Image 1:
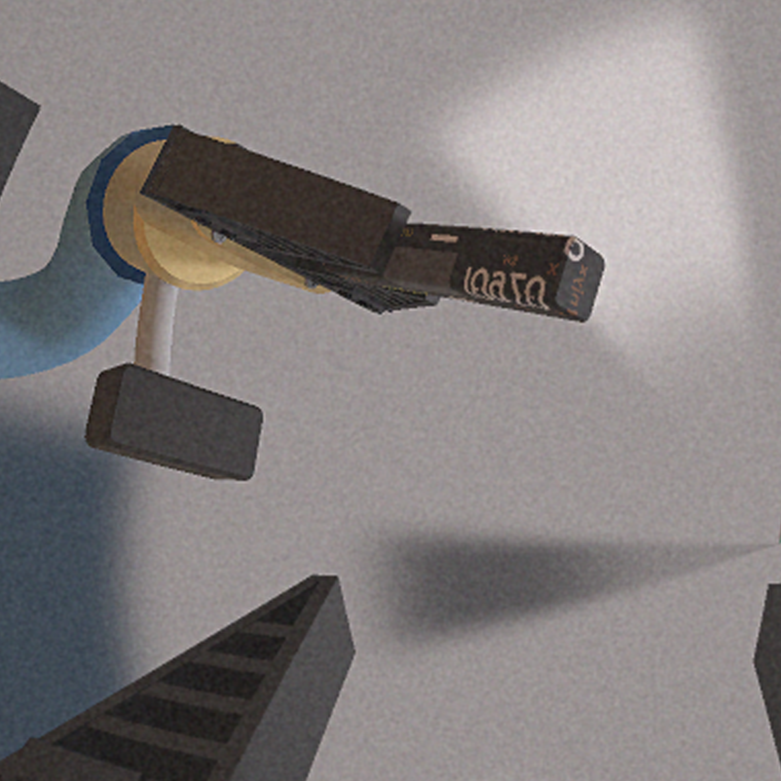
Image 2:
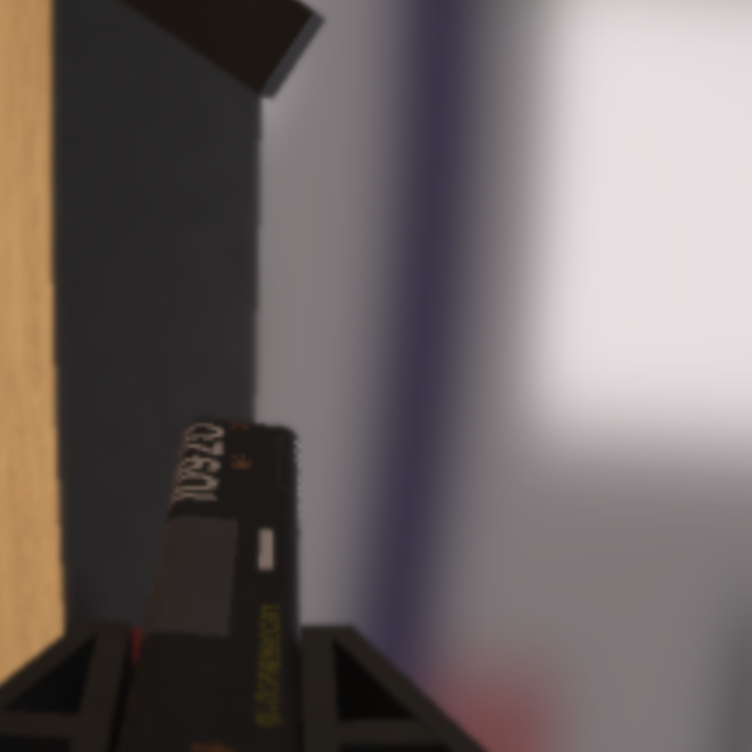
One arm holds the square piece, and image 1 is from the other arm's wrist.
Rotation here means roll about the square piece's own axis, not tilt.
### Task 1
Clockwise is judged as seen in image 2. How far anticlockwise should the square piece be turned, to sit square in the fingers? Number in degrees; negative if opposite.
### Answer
+5
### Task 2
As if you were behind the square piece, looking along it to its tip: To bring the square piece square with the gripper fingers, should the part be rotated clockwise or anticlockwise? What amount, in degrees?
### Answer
5° anticlockwise
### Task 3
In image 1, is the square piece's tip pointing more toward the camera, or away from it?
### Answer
toward
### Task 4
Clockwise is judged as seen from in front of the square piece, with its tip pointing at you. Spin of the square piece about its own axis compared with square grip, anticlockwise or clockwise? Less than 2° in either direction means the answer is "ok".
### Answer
anticlockwise
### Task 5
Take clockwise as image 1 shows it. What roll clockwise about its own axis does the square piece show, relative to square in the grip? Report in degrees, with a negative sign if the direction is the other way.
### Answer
-5
